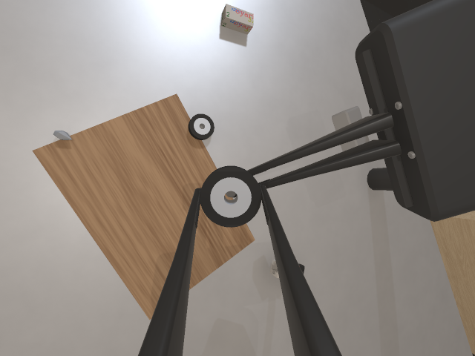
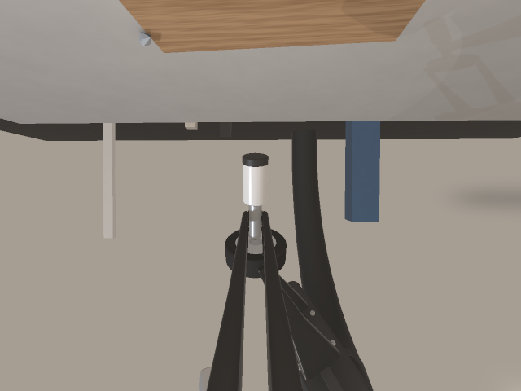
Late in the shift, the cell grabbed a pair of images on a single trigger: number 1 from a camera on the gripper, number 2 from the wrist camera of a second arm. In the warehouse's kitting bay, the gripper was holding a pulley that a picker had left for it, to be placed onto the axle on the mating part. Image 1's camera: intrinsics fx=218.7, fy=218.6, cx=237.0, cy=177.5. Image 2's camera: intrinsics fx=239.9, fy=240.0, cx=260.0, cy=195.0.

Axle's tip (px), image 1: (230, 192)
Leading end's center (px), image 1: (230, 193)
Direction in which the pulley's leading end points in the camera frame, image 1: [-0.04, -0.13, 0.99]
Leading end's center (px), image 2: (255, 241)
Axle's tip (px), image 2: (255, 238)
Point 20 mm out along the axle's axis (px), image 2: (255, 262)
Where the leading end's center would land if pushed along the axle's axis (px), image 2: (255, 237)
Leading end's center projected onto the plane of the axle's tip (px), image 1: (230, 193)
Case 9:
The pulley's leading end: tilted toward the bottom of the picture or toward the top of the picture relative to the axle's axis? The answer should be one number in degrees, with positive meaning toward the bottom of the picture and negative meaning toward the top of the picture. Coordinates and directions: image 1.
0
